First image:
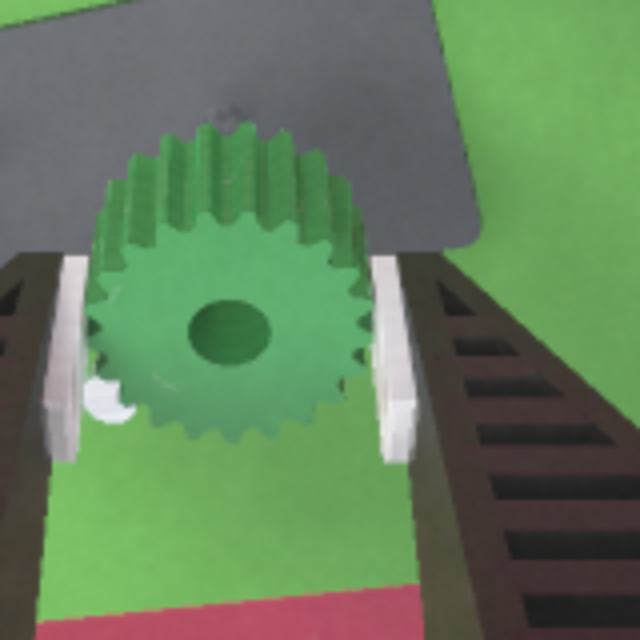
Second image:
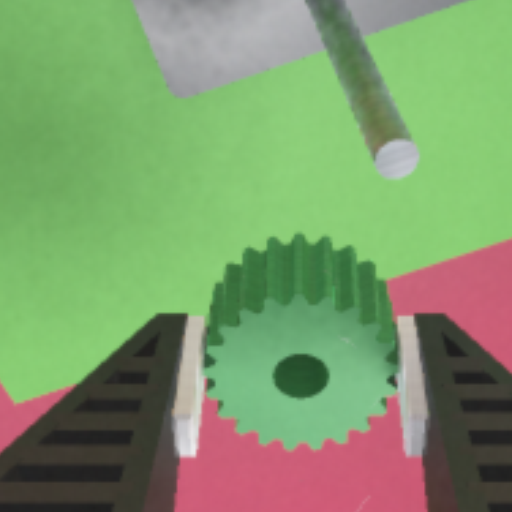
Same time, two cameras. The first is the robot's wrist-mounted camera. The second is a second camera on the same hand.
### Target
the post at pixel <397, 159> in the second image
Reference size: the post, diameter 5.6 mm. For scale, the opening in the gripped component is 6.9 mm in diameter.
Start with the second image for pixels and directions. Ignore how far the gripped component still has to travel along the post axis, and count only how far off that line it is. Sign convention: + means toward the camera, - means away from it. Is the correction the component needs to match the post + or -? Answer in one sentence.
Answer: The correction is +.
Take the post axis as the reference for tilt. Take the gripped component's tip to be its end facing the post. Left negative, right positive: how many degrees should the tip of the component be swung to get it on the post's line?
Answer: -8°
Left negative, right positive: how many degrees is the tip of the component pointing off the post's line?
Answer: 8°
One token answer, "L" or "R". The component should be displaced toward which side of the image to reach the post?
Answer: R
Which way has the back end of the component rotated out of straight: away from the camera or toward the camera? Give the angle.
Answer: Toward the camera, 8°
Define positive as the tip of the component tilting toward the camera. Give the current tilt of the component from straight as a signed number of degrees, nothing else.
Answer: -8
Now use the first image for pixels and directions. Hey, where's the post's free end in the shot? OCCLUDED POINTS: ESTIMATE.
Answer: (109, 399)
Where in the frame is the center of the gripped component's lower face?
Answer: (229, 238)
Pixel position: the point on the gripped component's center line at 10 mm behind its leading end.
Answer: (229, 304)
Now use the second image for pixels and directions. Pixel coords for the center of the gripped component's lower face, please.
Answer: (301, 311)
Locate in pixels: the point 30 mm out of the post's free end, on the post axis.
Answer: (466, 312)
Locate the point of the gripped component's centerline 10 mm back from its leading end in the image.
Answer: (301, 356)
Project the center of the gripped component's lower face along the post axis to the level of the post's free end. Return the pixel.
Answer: (297, 299)
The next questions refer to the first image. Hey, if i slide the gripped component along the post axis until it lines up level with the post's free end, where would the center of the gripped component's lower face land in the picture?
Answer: (234, 225)
